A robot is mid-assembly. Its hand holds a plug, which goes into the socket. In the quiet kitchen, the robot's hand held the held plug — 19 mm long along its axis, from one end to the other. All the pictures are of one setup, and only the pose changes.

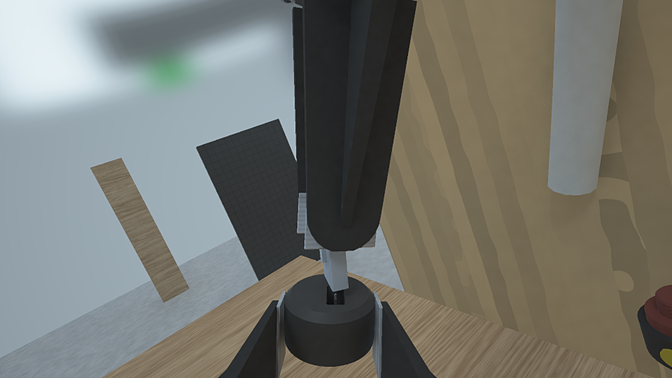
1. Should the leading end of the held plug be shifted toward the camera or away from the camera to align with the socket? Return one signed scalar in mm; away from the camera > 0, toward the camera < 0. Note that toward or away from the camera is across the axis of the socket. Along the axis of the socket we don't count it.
-3.5
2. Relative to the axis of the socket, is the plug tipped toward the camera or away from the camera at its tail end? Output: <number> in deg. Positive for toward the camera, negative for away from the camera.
+3
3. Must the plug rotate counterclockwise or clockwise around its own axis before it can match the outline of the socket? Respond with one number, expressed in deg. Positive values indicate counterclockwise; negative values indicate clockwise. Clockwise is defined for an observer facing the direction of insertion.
-15

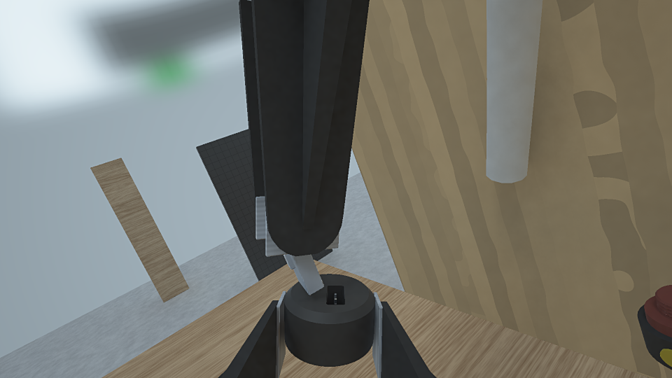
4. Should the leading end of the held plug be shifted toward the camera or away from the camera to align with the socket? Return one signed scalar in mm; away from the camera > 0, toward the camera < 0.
-0.9
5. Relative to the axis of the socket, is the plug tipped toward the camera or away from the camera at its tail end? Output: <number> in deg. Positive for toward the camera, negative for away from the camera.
+6
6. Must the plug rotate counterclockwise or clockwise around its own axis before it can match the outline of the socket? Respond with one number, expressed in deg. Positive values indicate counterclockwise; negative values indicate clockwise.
-24

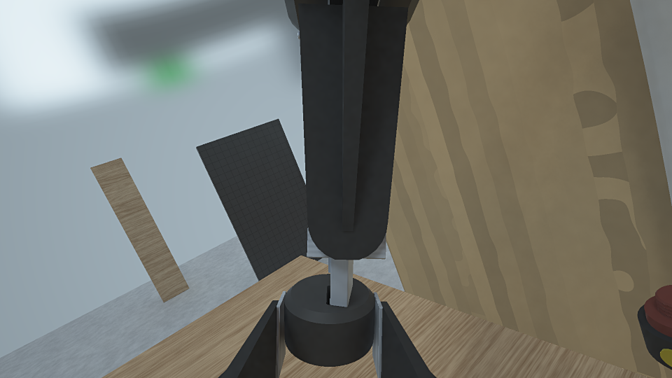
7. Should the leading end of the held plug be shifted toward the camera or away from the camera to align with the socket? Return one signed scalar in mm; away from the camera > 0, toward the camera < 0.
+1.6
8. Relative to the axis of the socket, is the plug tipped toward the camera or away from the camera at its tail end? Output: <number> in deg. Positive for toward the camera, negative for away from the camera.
+7
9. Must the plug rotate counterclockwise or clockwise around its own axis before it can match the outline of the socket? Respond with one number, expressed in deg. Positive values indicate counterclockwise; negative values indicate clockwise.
+11

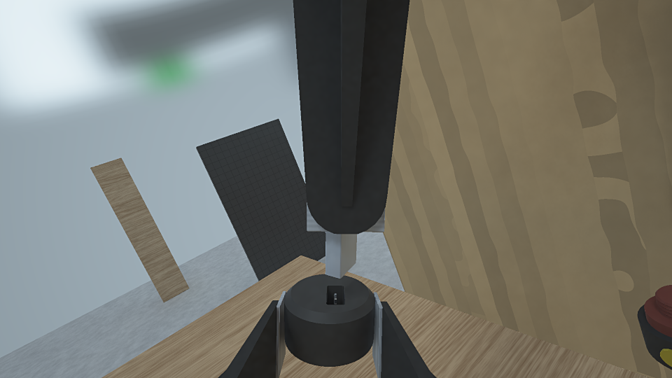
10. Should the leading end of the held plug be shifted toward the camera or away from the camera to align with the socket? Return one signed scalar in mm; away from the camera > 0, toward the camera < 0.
0.0
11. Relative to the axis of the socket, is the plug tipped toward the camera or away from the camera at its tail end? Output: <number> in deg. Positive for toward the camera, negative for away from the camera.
+5
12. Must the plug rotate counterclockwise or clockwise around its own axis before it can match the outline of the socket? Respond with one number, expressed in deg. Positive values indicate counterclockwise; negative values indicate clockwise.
+28

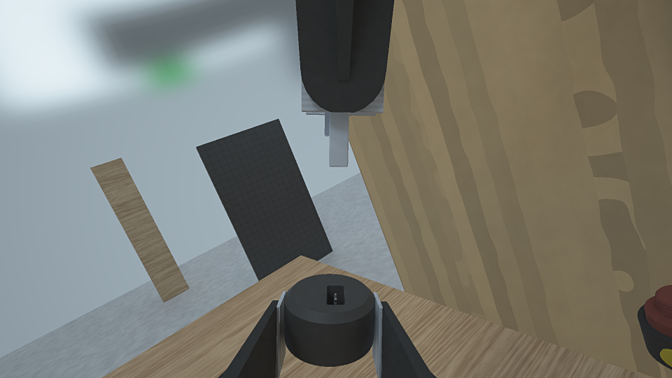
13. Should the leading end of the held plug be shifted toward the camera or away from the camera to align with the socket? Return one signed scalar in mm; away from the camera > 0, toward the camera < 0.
0.0
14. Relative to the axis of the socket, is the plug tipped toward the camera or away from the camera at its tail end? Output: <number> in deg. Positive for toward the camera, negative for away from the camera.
0
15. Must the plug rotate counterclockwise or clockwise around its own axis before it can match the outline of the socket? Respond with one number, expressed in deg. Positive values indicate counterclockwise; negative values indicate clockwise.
0

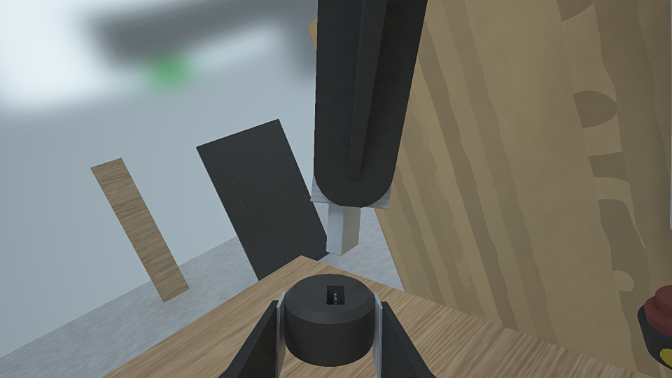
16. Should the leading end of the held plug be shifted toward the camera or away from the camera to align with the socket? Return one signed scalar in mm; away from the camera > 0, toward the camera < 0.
+0.7
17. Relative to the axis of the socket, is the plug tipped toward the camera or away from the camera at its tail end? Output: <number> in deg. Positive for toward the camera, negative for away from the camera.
+1
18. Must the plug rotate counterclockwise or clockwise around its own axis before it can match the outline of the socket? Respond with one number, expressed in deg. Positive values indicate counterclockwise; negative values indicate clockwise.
+31
